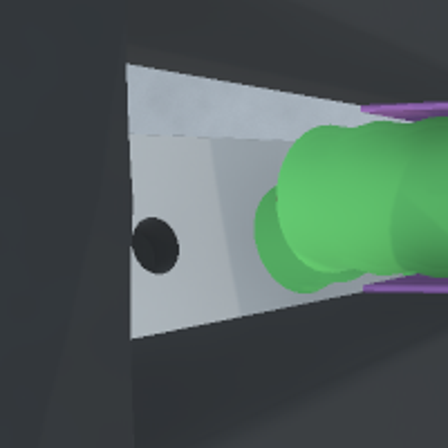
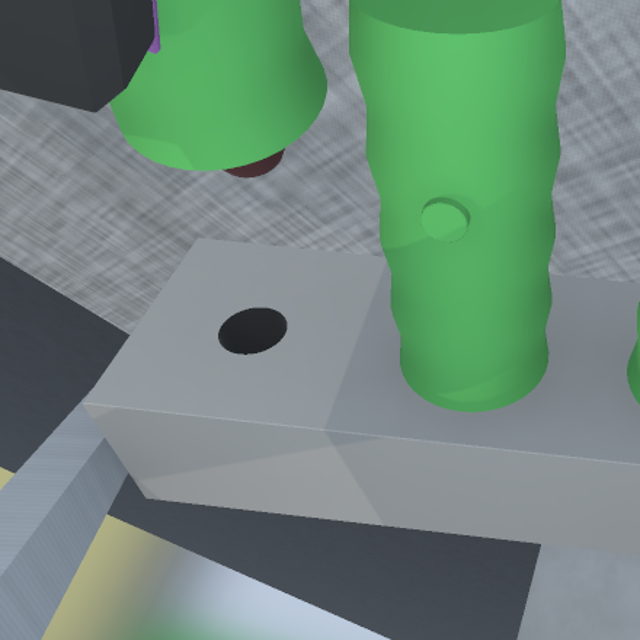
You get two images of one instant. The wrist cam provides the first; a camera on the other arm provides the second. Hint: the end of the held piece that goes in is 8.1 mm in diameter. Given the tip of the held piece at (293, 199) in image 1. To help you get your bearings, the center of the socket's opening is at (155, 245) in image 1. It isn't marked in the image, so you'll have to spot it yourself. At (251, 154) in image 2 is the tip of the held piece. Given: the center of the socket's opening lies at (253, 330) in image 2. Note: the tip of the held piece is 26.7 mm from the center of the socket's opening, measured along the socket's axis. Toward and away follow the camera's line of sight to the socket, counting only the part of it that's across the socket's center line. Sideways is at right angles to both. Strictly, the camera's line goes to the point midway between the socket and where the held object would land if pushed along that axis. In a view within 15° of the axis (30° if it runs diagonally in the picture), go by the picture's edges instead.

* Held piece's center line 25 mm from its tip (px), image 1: (427, 197)
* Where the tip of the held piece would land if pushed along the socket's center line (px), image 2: (304, 335)
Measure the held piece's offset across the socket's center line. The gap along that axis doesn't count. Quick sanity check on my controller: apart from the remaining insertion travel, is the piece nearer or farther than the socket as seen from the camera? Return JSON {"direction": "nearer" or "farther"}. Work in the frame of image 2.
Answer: {"direction": "nearer"}
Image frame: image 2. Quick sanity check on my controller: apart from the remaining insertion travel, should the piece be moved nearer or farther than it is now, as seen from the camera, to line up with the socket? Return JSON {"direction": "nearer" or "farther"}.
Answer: {"direction": "farther"}
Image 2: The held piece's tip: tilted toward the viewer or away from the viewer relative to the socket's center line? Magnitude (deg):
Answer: Away, 12 degrees
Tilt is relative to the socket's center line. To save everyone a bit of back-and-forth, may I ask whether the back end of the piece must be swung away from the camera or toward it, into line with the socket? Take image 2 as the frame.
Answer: Away
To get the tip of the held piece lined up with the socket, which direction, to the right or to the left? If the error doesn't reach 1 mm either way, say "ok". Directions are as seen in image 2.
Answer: Left
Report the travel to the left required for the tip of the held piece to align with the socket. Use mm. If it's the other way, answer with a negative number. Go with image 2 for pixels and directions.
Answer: 5.8
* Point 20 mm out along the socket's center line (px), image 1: (226, 213)
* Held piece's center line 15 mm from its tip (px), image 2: (193, 28)
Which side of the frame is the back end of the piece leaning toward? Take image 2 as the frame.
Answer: Left
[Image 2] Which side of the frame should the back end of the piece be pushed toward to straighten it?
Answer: Right
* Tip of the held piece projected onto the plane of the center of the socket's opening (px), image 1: (191, 243)
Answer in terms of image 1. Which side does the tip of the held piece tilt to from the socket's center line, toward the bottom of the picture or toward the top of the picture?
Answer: Up
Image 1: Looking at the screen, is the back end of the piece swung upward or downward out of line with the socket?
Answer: downward
